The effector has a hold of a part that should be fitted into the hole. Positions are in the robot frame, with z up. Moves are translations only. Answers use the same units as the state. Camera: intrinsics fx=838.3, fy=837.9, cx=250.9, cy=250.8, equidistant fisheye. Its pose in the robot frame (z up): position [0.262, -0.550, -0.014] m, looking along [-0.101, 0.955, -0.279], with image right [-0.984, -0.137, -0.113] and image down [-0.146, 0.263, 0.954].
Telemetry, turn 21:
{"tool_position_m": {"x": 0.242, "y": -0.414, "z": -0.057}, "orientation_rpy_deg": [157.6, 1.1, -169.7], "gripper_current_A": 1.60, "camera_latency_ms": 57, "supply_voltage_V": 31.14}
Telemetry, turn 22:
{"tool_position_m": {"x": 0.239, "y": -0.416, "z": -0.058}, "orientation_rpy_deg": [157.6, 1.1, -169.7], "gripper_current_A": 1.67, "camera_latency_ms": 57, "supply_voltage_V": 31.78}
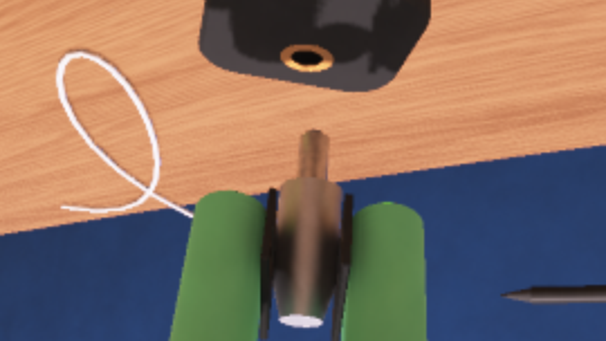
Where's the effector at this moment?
{"x": 0.239, "y": -0.416, "z": -0.058}
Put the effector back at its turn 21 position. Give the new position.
{"x": 0.242, "y": -0.414, "z": -0.057}
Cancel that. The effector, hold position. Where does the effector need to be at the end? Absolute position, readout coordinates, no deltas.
{"x": 0.239, "y": -0.416, "z": -0.058}
